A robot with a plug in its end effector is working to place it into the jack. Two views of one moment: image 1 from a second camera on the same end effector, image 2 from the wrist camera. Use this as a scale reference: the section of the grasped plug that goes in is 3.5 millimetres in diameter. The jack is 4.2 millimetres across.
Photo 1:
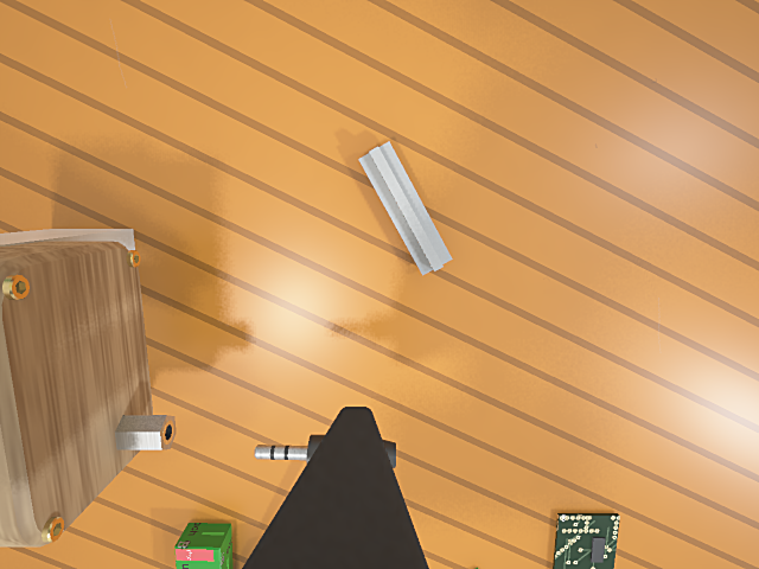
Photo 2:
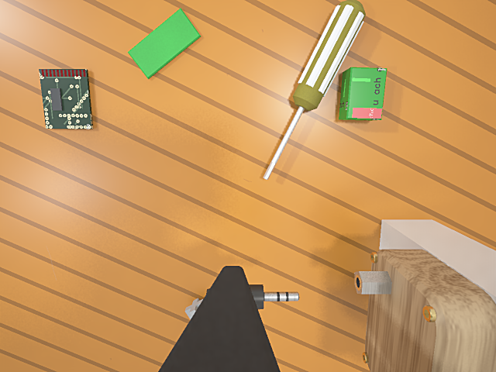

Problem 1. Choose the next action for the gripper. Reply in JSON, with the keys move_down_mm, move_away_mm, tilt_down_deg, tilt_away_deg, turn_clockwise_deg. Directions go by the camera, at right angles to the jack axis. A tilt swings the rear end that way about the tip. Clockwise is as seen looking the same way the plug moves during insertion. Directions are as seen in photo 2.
{"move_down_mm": -5.3, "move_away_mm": 8.8, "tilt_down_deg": 0, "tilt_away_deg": 2, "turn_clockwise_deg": 0}
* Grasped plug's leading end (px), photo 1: (255, 451)
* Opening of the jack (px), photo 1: (168, 432)
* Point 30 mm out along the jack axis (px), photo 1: (276, 432)
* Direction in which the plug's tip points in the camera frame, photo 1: [-1.00, -0.01, 0.03]
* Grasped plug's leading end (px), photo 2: (298, 296)
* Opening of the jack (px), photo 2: (358, 282)
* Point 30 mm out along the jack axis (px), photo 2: (287, 282)
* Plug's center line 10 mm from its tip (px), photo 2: (273, 296)
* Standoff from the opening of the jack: 27.0 mm
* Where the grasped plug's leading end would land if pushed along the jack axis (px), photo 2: (367, 296)
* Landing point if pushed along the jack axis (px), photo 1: (150, 452)
